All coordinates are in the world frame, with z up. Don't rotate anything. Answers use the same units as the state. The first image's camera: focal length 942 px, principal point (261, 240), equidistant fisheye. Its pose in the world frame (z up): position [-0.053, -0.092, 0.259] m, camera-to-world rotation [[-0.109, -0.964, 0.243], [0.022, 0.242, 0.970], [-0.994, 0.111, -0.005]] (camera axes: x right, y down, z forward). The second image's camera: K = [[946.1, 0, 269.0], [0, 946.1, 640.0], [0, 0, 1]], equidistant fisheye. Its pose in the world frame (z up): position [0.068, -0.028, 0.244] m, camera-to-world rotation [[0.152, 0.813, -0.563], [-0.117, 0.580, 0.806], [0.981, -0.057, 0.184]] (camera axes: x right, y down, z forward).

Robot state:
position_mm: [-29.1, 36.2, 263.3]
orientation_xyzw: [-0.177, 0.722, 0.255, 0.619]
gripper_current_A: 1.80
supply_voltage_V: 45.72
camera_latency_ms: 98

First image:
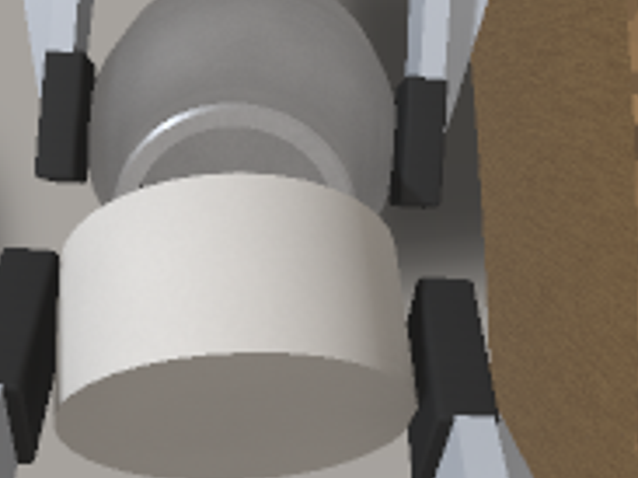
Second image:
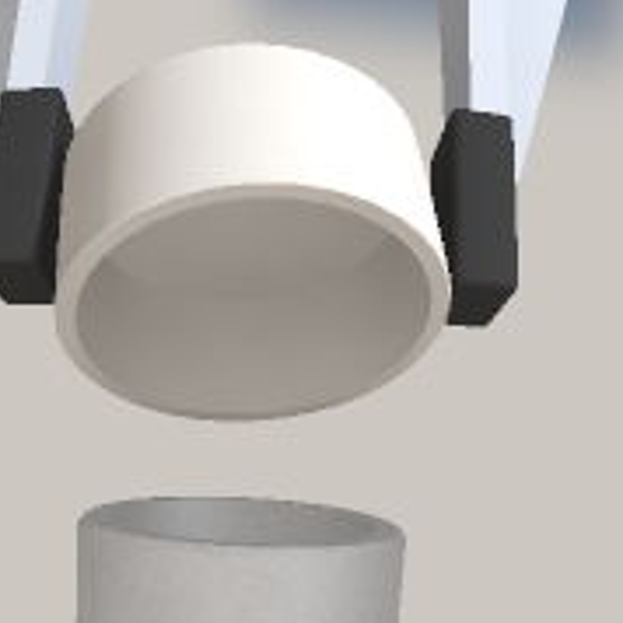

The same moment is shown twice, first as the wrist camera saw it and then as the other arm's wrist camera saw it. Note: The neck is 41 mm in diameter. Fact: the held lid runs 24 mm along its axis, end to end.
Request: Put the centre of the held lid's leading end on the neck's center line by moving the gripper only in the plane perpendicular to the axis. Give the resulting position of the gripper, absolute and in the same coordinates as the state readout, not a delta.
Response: [-31.7, 38.3, 263.7]
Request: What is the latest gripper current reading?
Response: 1.80 A
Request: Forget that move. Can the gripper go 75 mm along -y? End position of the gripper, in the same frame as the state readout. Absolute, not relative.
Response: [-29.1, -38.8, 263.3]
